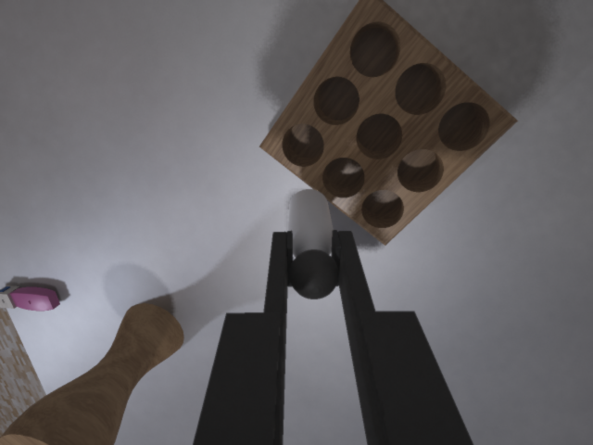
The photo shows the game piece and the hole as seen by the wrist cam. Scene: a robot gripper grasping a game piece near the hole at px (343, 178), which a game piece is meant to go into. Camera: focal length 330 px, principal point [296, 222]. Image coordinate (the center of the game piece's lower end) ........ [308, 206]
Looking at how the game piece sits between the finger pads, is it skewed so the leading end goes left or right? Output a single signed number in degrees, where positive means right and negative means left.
0

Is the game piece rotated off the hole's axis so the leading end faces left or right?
left

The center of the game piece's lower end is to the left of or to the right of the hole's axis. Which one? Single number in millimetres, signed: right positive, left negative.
-14.4

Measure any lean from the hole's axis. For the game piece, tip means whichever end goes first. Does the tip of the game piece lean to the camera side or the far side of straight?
It leans to the camera side, by 2°.

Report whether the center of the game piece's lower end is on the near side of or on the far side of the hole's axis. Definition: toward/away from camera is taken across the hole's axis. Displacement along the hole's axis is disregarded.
far side

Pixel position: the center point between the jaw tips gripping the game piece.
[312, 249]

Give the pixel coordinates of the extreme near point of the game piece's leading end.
[313, 190]

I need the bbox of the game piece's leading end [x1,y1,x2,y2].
[289, 189, 327, 223]

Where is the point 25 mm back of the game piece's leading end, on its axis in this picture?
[310, 227]

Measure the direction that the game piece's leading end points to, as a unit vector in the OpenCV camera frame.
[0.00, -0.48, 0.88]

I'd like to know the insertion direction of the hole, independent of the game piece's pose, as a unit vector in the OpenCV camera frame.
[0.18, -0.40, 0.90]

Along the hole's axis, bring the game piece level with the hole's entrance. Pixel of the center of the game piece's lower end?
[310, 202]

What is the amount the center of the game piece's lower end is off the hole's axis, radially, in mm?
25.0 mm
